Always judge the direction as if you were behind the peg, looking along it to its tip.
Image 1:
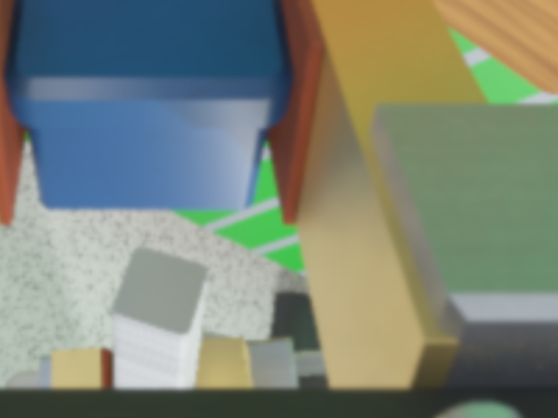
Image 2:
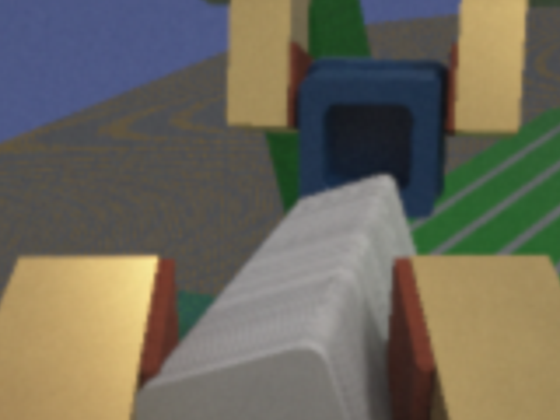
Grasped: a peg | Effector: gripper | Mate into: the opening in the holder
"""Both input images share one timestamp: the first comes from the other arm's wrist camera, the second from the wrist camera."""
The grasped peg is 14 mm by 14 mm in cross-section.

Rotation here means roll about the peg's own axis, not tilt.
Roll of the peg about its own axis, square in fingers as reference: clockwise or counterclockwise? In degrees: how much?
Counterclockwise, 18°
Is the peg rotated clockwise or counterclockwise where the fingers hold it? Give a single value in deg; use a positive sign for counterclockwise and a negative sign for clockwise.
18
